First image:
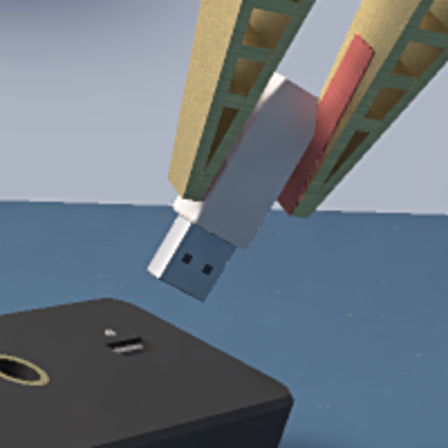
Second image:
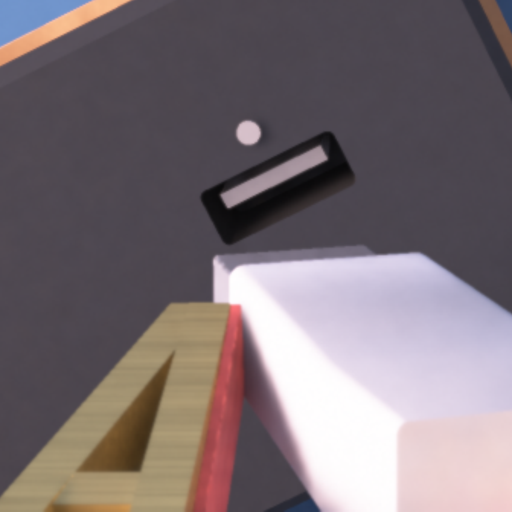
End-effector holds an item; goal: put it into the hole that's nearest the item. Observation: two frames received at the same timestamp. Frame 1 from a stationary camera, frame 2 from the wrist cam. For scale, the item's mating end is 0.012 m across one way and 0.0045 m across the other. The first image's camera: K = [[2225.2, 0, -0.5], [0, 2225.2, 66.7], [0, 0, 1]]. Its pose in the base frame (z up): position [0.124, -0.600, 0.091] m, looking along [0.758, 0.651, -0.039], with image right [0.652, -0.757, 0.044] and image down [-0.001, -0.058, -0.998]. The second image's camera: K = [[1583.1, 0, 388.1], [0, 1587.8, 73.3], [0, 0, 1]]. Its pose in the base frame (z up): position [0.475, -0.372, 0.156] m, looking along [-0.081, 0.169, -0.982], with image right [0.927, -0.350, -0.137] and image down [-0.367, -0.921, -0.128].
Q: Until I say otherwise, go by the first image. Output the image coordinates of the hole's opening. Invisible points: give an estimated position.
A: [133, 346]
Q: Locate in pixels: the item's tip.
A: [175, 286]
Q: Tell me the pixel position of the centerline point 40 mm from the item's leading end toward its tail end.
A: [286, 97]
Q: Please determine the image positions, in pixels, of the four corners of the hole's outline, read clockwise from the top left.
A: [103, 344], [140, 337], [162, 349], [125, 356]
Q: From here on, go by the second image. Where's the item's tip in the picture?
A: [291, 278]
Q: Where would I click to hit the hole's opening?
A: [278, 188]
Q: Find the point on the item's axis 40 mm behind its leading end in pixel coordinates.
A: [463, 447]
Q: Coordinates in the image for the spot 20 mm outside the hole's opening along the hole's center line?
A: [259, 249]
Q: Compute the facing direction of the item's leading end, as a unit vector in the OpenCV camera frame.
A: [-0.28, -0.10, 0.95]
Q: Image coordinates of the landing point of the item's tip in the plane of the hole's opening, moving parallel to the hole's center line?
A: [301, 232]
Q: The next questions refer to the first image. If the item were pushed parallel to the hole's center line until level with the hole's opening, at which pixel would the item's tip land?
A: [151, 356]
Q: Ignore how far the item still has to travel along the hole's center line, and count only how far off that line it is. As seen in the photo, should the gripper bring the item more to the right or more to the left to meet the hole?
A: It should bring it more to the left.
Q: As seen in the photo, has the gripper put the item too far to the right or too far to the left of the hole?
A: It has put it too far to the right.
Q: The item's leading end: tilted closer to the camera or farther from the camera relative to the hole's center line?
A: Closer
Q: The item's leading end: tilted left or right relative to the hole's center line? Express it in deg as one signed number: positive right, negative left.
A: -11.8
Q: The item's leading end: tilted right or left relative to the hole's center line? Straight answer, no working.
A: Left
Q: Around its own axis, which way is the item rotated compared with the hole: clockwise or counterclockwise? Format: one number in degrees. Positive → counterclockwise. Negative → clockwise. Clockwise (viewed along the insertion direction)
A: -26.5
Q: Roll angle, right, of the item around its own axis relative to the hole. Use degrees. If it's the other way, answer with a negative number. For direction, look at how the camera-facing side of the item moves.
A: -26.5
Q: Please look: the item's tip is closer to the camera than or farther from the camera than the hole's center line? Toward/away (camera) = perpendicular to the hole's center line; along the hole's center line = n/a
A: Closer
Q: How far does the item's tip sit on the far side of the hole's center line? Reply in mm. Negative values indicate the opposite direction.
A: -2
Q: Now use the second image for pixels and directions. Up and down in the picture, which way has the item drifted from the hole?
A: Down
